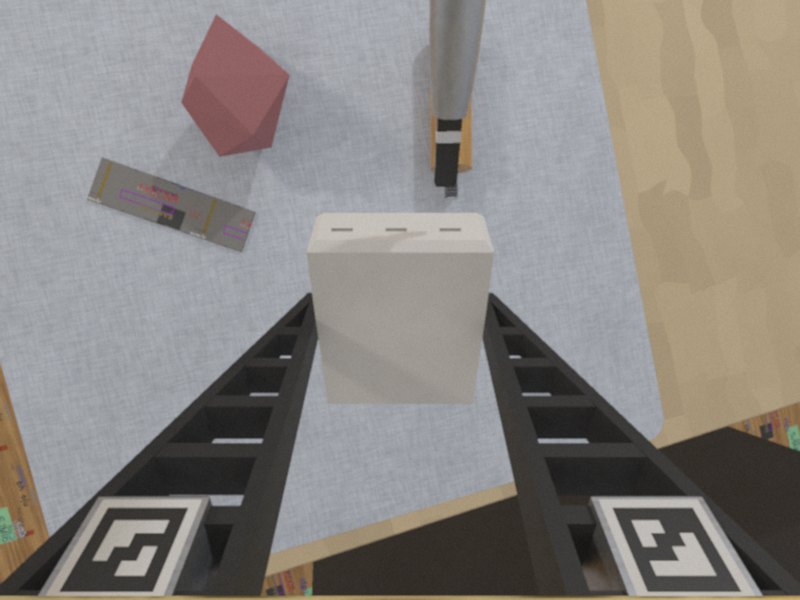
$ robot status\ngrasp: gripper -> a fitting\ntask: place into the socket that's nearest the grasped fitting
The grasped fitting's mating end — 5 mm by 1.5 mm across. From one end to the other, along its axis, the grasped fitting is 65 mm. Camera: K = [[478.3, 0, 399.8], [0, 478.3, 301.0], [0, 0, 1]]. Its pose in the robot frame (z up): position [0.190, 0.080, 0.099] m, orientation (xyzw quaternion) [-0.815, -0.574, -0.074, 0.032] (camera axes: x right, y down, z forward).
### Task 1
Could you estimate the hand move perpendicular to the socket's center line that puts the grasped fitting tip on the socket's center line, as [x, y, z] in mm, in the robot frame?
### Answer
[0.7, 1.7, 0.4]

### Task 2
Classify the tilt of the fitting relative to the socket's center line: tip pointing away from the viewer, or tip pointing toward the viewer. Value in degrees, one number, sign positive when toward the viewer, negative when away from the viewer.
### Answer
-5

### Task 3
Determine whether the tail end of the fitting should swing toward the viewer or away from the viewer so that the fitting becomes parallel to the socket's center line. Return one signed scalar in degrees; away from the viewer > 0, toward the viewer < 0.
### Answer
5

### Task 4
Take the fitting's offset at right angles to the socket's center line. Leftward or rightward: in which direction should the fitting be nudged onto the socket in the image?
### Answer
Rightward

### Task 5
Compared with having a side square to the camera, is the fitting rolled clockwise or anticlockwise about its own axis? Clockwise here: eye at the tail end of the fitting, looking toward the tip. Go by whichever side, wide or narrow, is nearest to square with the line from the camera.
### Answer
anticlockwise

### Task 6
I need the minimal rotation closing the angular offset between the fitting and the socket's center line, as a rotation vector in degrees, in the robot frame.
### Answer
[-2, -5, -1]

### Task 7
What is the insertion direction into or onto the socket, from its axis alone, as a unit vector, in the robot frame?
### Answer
[0.80, -0.18, -0.58]

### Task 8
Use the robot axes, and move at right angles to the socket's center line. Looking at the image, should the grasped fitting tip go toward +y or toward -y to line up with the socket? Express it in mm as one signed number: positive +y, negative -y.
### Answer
1.7

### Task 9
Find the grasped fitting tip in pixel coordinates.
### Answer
[445, 185]

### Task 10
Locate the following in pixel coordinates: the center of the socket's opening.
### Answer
[450, 229]

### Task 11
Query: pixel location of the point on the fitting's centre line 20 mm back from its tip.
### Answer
[451, 93]

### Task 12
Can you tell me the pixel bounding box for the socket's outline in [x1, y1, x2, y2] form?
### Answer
[439, 227, 461, 231]

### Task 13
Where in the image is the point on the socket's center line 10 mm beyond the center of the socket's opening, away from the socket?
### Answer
[453, 190]

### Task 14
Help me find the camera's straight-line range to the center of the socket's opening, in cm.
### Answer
11.6 cm

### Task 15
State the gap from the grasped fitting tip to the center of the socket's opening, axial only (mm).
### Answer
11.1 mm

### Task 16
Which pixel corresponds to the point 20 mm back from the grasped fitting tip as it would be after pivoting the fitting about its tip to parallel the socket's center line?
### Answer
[450, 90]

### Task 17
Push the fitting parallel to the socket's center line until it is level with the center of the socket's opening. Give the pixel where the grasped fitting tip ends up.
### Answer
[442, 229]
